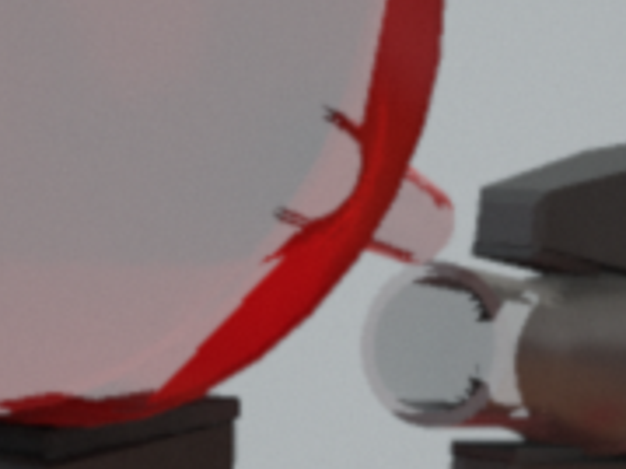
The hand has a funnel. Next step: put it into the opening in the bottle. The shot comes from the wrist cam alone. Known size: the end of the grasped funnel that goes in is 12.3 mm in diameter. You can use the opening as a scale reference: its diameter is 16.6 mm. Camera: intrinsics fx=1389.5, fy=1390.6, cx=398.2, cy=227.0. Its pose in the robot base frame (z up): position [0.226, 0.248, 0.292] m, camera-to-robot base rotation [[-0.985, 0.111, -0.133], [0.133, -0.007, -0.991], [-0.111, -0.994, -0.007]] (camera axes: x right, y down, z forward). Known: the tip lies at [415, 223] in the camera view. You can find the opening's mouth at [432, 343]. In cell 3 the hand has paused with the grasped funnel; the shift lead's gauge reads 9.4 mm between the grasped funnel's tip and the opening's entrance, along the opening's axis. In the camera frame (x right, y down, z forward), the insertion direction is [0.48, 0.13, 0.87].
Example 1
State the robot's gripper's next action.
Swing the funnel's rear end 6° down in the image and 3° farther from the camera, pivoting on its tip. Move the funnel 13.6 mm down in the image. Then slide it straight in.
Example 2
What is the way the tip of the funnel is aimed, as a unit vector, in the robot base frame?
[-0.50, -0.83, -0.26]
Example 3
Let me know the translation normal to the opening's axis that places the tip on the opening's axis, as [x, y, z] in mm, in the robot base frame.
[3.9, 0.2, -13.0]
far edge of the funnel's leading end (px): [378, 216]
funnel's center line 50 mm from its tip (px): [175, 93]
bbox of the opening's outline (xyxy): [373, 275, 495, 413]
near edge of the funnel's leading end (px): [453, 230]
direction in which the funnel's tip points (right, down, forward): [0.41, 0.21, 0.89]
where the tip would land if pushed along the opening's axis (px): [452, 233]
